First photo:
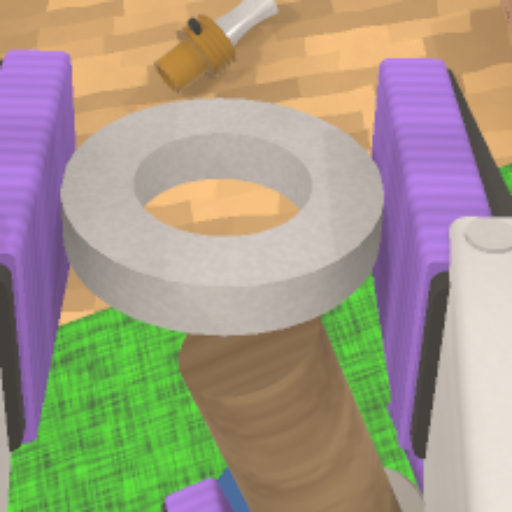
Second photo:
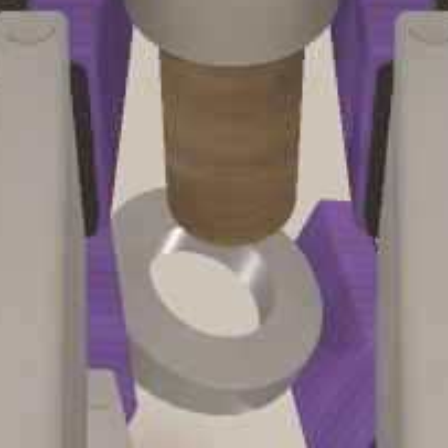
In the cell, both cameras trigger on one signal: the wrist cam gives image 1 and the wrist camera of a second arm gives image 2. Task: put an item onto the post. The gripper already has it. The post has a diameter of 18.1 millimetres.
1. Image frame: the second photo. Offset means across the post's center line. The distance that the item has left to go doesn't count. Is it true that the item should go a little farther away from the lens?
Yes
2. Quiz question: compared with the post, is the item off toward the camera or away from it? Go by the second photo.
Toward it
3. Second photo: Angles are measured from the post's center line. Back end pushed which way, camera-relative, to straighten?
Away from the camera.
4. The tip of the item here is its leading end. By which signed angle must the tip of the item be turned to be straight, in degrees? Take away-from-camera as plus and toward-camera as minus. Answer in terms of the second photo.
-5°
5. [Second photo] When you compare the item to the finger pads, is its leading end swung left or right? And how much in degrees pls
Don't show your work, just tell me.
0°
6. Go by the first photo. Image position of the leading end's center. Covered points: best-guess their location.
(221, 229)
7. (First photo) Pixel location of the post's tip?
(248, 339)
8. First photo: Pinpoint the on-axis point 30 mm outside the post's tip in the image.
(156, 141)
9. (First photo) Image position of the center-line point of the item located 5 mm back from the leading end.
(222, 192)
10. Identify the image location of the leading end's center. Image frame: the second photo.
(213, 278)
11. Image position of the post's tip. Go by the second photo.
(231, 192)
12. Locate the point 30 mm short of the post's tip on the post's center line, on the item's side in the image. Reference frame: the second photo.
(231, 315)
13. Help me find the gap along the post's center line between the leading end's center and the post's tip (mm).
17
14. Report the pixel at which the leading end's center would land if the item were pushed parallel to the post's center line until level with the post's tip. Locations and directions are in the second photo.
(211, 203)
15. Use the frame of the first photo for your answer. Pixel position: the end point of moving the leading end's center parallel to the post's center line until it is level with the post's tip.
(272, 340)
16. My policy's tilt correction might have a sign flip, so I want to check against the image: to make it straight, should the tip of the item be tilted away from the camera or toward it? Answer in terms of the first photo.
The tip should be tilted toward the camera.
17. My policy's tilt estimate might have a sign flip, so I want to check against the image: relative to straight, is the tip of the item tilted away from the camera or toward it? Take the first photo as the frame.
The tip is tilted away from the camera.
